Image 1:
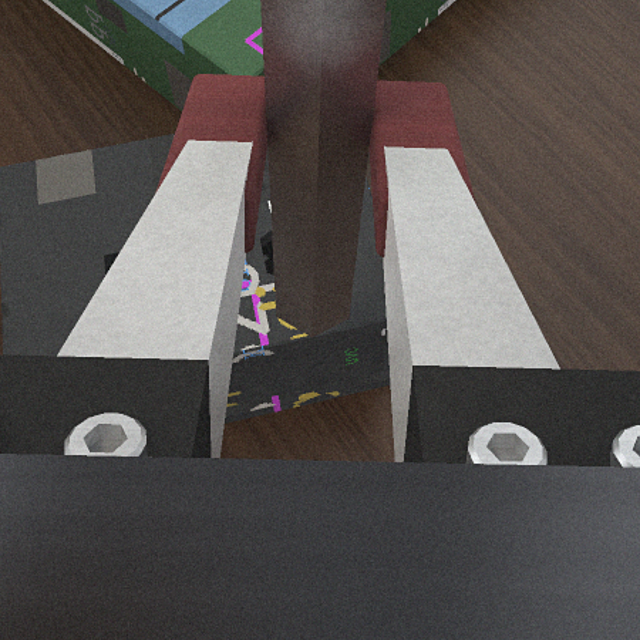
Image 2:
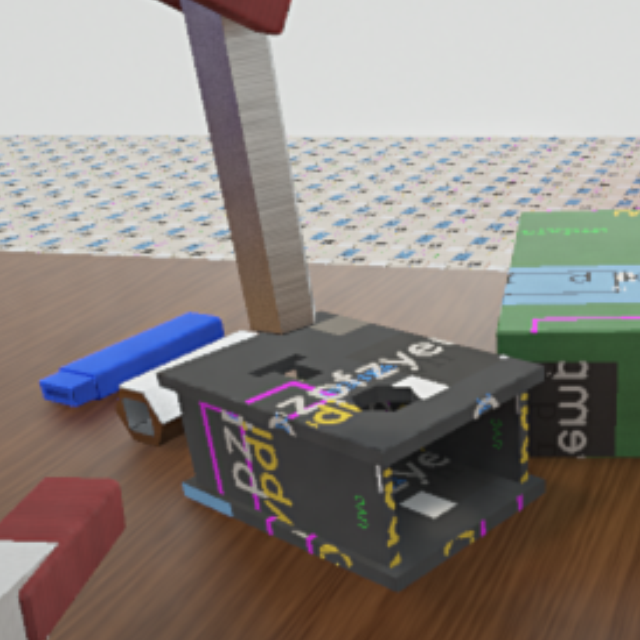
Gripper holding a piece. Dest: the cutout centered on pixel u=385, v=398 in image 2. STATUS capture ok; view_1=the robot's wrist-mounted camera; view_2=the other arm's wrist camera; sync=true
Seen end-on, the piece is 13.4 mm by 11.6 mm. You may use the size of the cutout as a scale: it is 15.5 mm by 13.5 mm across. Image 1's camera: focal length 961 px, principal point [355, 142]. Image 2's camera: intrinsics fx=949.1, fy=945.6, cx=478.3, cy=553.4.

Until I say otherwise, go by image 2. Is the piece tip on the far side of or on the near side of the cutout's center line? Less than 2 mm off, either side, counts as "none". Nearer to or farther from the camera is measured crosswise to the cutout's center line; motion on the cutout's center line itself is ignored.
Near side

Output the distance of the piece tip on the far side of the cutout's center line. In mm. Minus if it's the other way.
-14.3

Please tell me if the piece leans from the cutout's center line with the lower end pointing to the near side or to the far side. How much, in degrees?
4.1 degrees to the far side

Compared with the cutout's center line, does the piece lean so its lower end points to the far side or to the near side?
Far side

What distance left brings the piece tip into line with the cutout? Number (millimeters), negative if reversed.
-17.7

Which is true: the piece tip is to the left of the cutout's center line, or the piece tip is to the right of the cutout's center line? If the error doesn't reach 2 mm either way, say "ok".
Left

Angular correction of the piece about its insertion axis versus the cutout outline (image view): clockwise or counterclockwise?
counterclockwise

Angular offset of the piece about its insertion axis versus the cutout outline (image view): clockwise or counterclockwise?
clockwise

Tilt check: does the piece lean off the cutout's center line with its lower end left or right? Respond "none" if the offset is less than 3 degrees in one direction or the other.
none

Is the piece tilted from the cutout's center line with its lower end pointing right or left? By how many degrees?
1.4 degrees right
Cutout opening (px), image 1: [297, 248]
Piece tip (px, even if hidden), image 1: [313, 300]
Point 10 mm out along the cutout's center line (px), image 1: [294, 222]
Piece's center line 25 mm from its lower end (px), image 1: [315, 228]
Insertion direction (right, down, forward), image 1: [0.00, 0.58, 0.81]
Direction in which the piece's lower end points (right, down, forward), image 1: [-0.05, 0.54, 0.84]
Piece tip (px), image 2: [284, 322]
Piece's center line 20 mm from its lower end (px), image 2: [263, 213]
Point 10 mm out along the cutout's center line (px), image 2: [380, 353]
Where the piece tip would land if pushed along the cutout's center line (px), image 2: [302, 435]
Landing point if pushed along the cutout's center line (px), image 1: [318, 356]

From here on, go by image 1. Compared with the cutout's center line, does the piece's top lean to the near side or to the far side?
Near side

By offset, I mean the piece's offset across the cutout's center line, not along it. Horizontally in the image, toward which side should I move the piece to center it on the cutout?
The left.
